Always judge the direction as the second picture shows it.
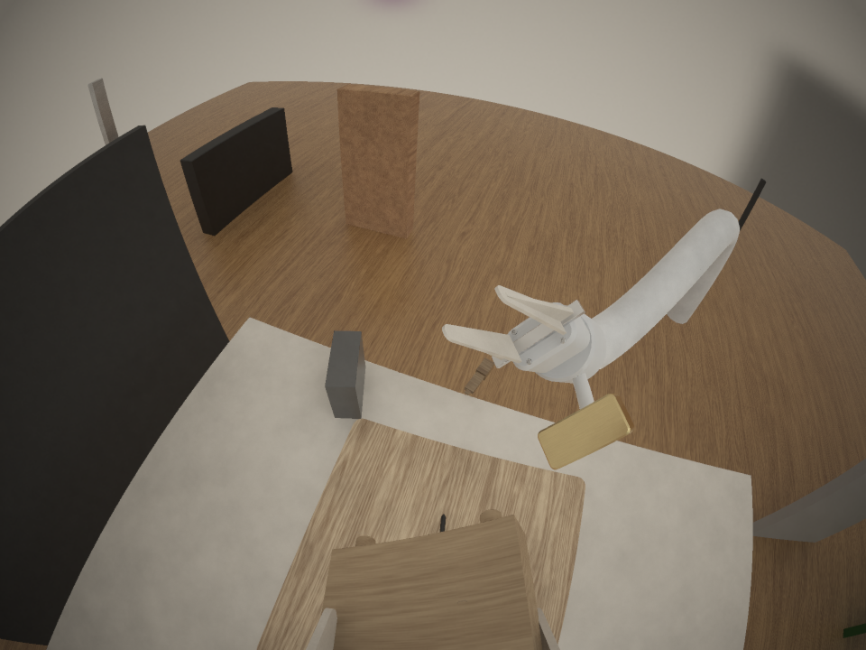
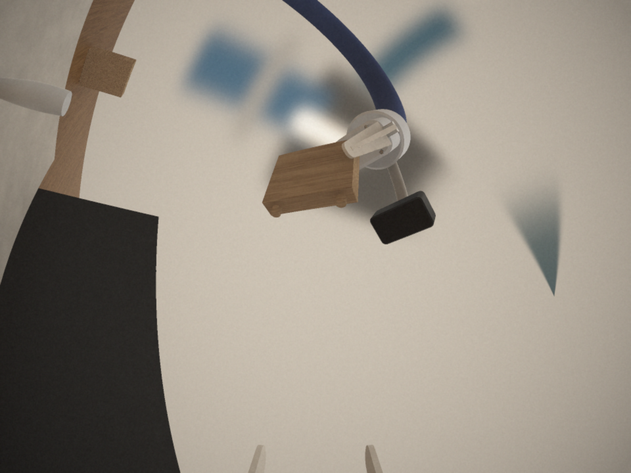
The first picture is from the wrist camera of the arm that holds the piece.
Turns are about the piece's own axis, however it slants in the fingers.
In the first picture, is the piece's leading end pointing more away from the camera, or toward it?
Away

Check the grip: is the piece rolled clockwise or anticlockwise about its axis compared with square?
Clockwise

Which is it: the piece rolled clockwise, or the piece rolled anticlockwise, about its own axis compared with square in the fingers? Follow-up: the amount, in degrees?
Clockwise, 24°
